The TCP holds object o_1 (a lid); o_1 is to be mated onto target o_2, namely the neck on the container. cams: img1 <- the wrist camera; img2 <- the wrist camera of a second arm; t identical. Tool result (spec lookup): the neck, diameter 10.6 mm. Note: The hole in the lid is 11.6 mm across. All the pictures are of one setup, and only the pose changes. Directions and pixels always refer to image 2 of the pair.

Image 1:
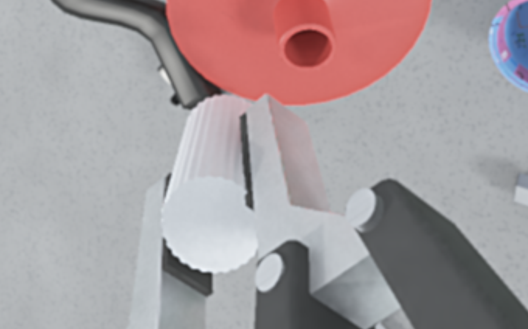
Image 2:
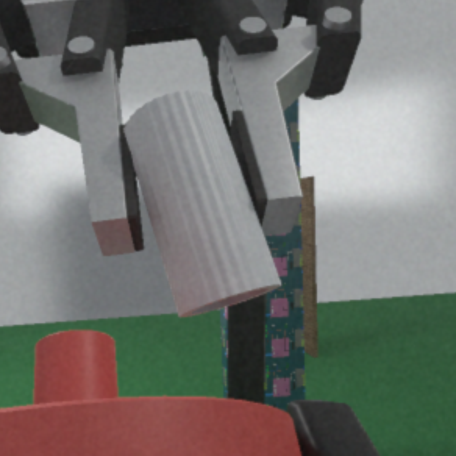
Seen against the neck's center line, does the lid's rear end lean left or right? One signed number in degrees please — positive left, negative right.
10
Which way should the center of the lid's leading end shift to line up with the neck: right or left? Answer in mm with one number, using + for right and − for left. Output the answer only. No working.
-22.1
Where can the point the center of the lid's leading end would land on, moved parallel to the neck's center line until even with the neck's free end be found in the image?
(234, 324)
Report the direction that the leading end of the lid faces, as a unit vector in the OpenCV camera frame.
[0.29, 0.93, -0.23]

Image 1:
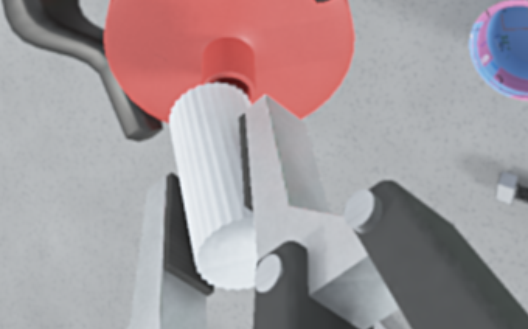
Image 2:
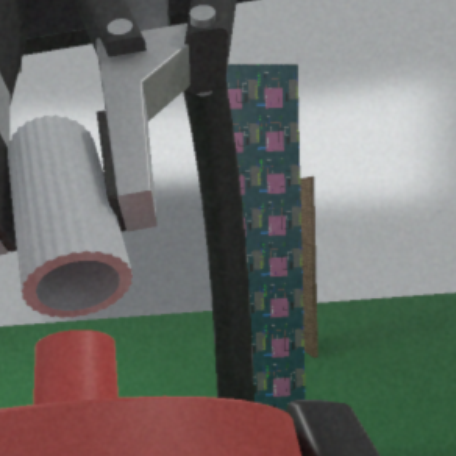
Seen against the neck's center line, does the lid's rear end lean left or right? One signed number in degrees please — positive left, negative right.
8
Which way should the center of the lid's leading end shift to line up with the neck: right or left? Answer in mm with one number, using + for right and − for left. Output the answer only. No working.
-0.6
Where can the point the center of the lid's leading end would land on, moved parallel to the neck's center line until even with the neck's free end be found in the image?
(80, 334)
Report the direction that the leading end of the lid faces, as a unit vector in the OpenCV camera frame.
[0.28, 0.75, -0.59]

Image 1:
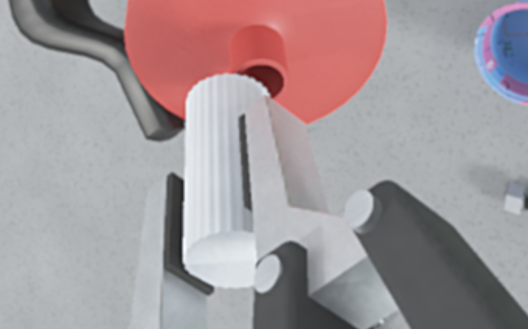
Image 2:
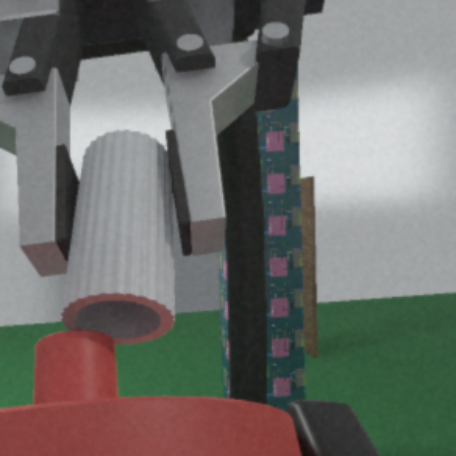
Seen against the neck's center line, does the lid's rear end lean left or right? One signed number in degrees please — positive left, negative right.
-7
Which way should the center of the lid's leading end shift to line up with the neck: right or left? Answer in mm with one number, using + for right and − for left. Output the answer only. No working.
-5.8
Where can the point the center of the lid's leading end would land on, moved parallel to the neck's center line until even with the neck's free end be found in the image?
(119, 332)
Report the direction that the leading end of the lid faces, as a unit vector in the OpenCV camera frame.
[0.02, 0.82, -0.58]

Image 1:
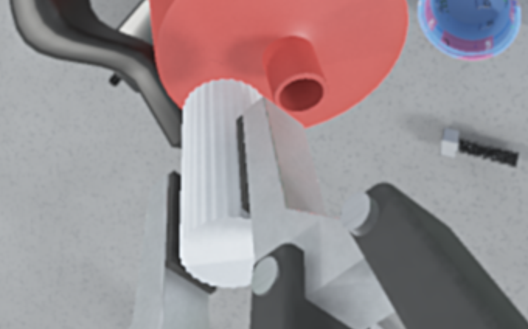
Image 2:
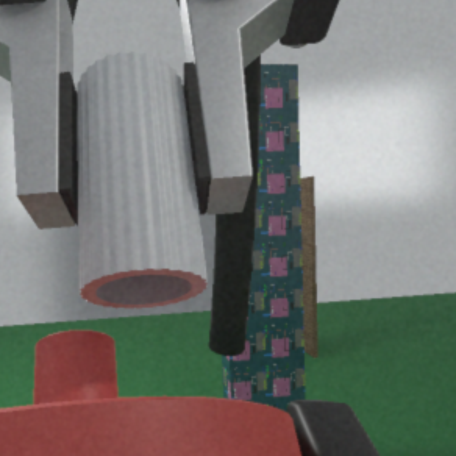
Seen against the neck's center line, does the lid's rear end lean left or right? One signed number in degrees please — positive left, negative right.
-1
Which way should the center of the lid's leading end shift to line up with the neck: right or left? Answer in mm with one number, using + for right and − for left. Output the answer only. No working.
-9.0
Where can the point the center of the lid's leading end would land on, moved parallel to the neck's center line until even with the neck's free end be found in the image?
(145, 303)
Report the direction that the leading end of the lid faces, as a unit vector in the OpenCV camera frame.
[0.09, 0.92, -0.38]

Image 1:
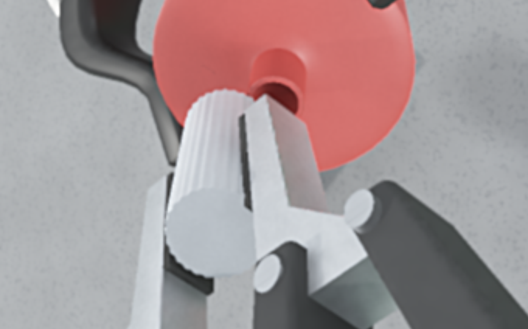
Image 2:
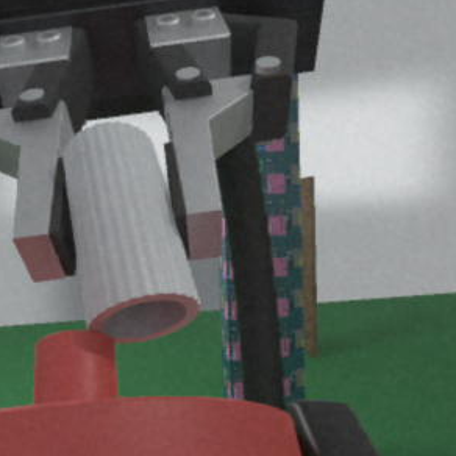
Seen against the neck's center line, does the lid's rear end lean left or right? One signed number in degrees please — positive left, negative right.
6
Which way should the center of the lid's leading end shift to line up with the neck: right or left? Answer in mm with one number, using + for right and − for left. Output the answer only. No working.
-9.5
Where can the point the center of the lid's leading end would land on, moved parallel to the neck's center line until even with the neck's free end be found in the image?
(145, 327)
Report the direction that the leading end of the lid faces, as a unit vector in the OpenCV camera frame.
[0.23, 0.83, -0.50]

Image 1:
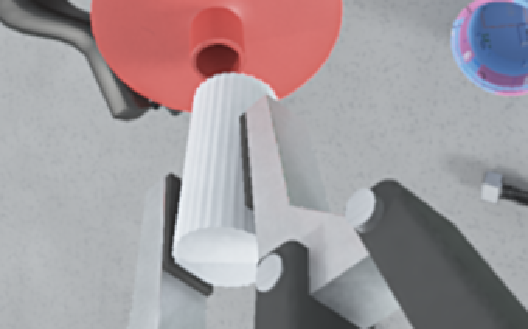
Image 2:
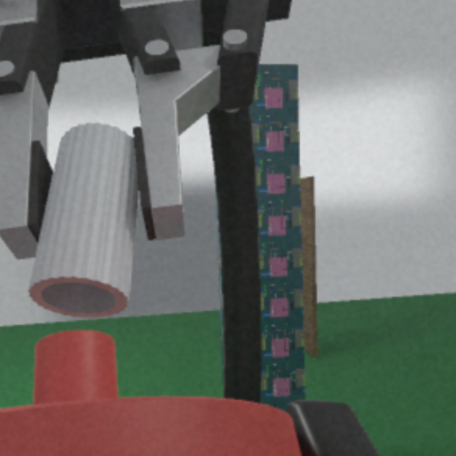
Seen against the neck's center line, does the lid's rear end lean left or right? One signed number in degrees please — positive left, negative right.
-9
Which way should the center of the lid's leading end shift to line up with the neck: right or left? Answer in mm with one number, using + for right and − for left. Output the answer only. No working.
-0.6
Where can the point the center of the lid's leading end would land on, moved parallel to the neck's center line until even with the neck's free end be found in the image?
(80, 353)
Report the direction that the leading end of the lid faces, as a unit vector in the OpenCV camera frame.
[-0.03, 0.86, -0.50]
